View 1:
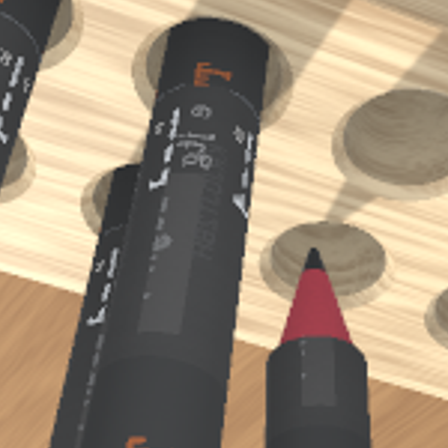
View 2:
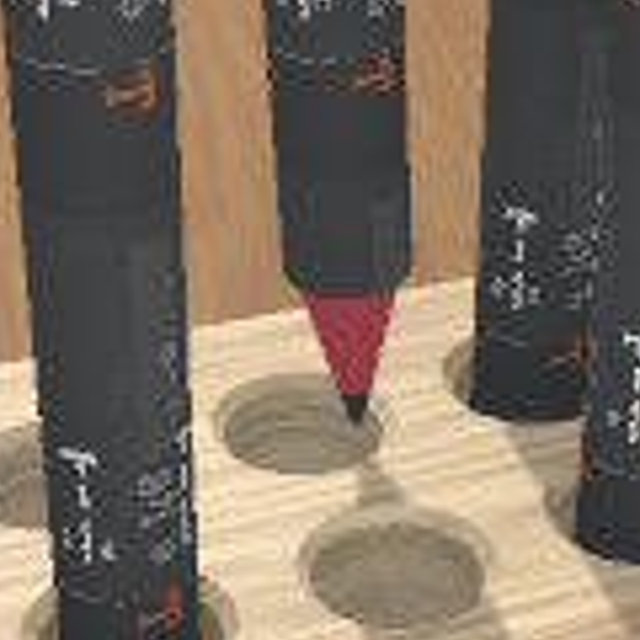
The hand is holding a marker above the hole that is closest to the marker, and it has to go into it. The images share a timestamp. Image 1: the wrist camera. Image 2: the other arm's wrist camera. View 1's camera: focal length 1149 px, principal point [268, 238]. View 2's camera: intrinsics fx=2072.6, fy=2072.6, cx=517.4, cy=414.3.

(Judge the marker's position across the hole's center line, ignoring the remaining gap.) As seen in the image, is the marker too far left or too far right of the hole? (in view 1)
Too far left
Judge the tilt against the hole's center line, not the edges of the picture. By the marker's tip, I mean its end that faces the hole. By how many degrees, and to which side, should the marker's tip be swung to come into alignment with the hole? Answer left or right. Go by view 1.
4.0 degrees, right
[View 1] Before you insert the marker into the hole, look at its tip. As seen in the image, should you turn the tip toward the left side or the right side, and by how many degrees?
The right side, 4.0 degrees
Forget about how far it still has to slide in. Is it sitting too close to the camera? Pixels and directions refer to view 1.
Yes
